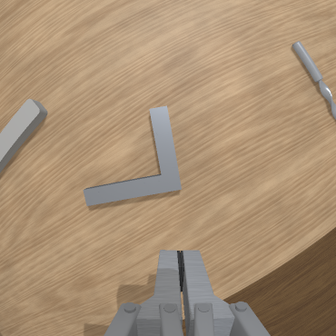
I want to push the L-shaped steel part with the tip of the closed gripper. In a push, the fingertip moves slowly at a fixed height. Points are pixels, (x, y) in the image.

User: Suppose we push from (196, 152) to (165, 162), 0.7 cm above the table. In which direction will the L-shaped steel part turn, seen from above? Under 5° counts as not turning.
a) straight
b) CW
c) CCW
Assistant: a

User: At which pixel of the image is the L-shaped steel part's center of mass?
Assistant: (144, 169)

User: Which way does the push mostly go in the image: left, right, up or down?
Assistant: left
